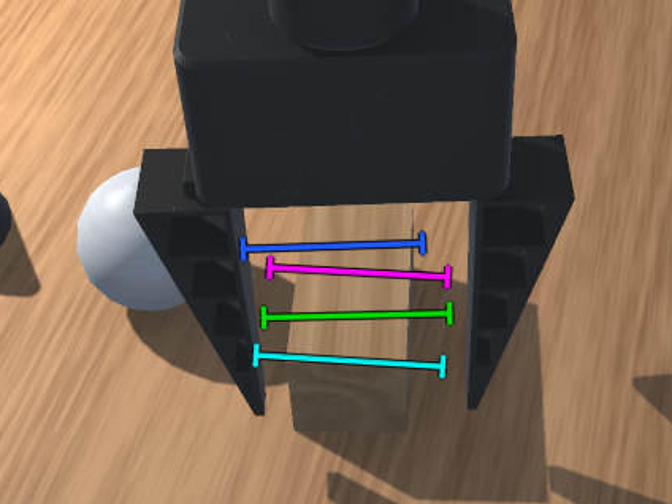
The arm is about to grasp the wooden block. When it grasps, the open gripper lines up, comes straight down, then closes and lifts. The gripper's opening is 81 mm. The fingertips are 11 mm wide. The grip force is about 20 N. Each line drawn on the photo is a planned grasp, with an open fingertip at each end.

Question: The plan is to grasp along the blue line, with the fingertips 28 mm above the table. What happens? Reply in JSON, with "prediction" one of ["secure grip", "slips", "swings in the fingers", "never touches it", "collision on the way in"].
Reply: {"prediction": "secure grip"}
